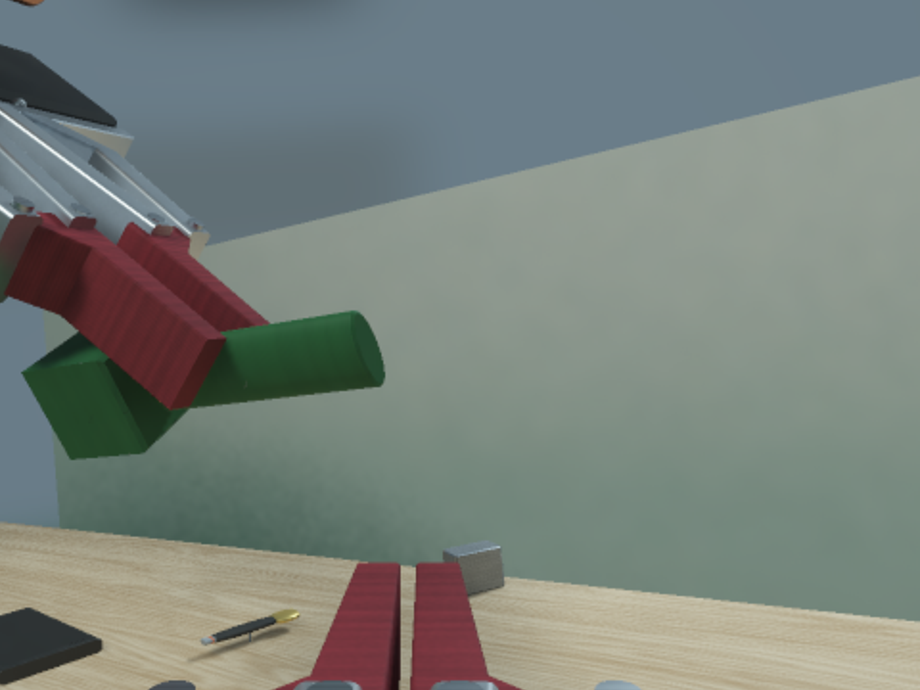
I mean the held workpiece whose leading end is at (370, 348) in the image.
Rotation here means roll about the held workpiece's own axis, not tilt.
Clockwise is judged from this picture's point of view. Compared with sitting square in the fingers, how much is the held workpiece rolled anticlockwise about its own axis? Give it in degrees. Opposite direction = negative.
27
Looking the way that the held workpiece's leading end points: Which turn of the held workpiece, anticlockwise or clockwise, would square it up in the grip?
anticlockwise
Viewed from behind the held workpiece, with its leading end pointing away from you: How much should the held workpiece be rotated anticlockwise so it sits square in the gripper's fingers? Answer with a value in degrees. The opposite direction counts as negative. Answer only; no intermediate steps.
27
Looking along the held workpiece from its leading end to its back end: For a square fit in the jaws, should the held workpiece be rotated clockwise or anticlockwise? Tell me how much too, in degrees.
clockwise, 27°
